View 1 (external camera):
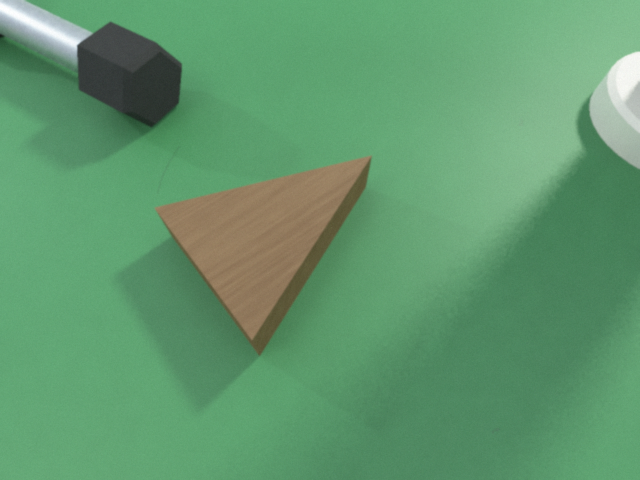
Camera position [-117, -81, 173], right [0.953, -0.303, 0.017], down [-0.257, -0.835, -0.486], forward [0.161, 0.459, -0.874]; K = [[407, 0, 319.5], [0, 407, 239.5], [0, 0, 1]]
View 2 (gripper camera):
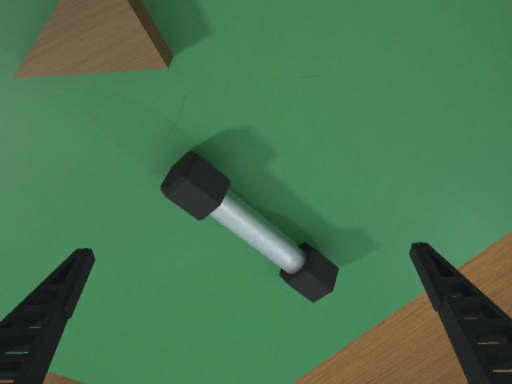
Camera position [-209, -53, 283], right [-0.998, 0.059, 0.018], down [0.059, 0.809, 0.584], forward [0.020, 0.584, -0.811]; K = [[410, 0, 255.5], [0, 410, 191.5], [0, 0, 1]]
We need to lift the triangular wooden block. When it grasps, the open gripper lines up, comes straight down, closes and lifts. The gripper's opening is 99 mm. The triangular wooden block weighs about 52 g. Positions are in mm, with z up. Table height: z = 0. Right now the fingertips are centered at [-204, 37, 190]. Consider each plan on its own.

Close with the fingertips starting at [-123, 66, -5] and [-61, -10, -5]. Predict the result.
A finger hits the table on the way in.

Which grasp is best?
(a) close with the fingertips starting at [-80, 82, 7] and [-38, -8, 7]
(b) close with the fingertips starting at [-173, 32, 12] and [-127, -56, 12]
(a)

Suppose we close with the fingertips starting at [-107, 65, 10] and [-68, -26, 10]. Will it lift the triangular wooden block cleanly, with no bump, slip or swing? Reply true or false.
true

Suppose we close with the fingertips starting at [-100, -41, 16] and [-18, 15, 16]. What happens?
The fingers miss it, and close on air.

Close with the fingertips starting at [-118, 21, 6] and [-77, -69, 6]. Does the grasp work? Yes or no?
No

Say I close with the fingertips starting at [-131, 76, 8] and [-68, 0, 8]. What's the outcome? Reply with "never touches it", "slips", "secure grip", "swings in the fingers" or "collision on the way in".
secure grip

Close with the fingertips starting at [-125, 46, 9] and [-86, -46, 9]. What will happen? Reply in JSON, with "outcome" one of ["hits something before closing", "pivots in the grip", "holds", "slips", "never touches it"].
{"outcome": "holds"}

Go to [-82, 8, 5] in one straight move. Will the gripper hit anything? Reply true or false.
true

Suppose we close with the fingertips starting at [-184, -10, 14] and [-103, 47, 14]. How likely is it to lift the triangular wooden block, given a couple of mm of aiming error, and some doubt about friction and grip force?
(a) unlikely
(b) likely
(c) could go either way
c

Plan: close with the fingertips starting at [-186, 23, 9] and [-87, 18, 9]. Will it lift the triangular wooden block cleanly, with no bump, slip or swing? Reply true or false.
false

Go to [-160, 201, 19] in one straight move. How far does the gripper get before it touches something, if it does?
About 224 mm
